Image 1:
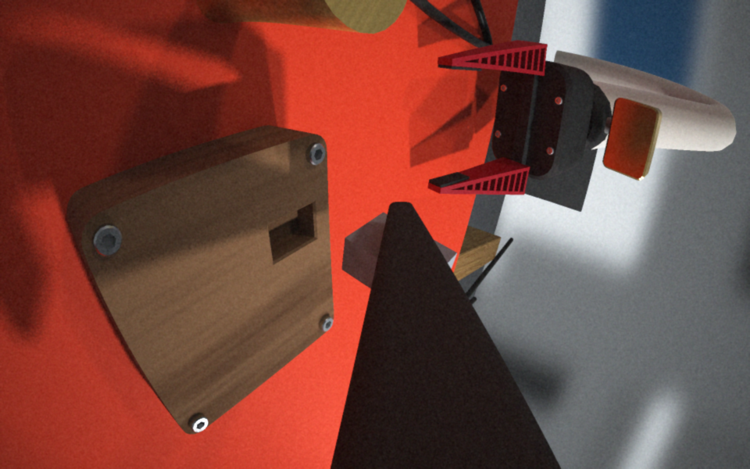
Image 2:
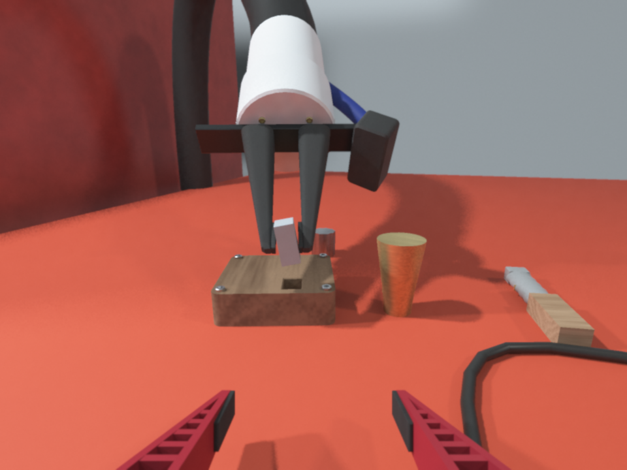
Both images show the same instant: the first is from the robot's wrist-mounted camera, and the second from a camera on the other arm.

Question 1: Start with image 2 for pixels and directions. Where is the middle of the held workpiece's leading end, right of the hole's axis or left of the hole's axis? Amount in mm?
0 mm

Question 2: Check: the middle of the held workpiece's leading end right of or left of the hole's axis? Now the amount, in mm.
0 mm

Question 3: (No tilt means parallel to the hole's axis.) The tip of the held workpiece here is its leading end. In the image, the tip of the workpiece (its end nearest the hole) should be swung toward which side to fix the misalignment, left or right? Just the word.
left

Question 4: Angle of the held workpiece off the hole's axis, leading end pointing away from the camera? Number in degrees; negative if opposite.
-1

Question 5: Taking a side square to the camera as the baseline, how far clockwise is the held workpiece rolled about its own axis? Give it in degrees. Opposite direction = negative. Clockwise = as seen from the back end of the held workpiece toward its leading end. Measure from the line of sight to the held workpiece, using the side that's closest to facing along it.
4

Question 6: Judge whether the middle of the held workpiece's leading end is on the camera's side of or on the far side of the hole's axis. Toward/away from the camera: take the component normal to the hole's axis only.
Camera's side

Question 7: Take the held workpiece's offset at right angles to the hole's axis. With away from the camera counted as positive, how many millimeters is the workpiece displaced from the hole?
-8 mm

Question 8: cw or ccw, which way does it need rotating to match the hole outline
cw

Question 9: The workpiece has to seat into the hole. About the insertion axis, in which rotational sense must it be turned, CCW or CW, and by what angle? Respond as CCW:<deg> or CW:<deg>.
CW:3

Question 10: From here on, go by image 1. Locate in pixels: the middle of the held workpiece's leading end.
[362, 240]

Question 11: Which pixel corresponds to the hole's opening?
[294, 232]

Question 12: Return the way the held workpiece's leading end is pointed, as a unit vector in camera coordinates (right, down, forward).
[-0.79, -0.46, 0.41]

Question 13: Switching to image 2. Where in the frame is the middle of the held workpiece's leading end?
[291, 260]

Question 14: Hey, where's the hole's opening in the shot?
[292, 283]

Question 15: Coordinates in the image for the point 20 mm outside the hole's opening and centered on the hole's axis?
[291, 253]

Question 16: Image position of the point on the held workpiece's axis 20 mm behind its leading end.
[284, 228]

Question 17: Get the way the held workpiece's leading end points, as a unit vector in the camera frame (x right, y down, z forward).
[0.17, 0.95, 0.26]

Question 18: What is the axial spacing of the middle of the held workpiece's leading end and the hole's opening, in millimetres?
18 mm

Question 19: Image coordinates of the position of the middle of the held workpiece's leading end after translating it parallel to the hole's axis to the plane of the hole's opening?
[292, 288]

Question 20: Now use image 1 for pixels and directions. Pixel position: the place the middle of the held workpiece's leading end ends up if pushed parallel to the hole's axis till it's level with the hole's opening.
[314, 220]

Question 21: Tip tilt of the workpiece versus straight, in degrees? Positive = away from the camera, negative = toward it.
-6°

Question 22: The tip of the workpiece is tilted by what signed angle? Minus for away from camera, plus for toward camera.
+6°
